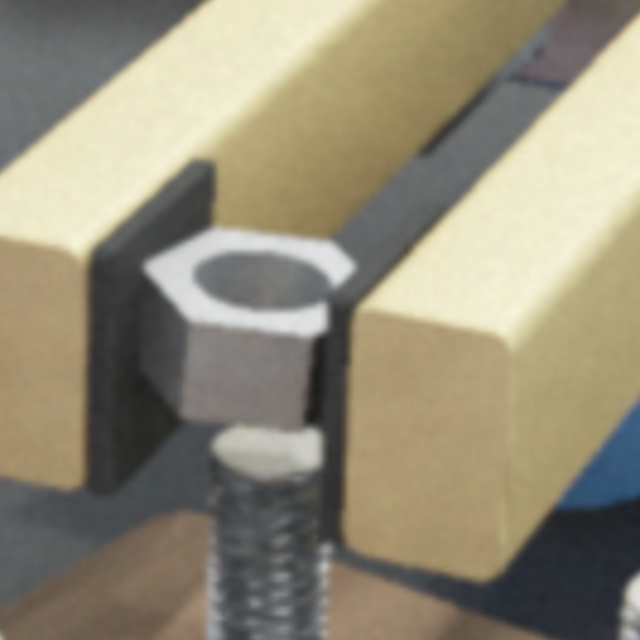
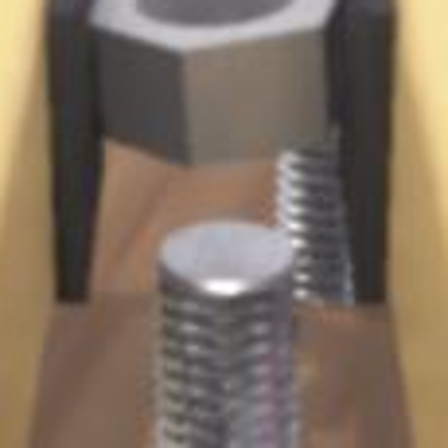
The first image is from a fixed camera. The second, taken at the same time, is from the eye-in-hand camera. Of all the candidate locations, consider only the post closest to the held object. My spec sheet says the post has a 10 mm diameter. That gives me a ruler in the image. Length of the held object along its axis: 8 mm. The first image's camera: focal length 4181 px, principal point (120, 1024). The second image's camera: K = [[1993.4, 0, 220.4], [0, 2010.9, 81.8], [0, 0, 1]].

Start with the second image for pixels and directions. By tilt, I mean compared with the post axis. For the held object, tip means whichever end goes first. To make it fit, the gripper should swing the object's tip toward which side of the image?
Left
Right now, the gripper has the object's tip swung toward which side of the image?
Right
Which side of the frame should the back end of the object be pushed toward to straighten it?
Right
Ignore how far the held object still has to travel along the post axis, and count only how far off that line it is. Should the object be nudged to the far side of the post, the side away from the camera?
No
